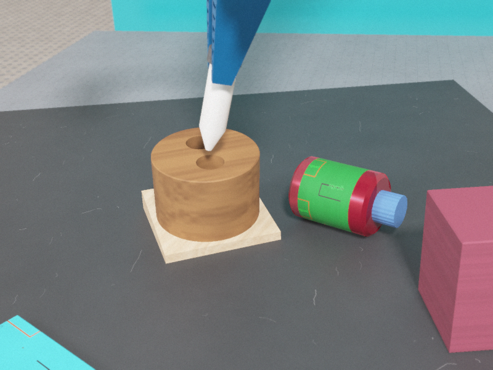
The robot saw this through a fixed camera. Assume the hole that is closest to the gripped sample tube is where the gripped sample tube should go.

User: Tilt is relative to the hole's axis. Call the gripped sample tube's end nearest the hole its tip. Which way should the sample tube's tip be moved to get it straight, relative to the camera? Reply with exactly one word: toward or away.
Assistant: away
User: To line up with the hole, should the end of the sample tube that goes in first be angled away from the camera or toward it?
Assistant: away
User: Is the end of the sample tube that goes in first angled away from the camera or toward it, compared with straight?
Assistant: toward
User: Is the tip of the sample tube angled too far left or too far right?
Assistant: Too far left
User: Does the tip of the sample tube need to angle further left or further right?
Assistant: Further right
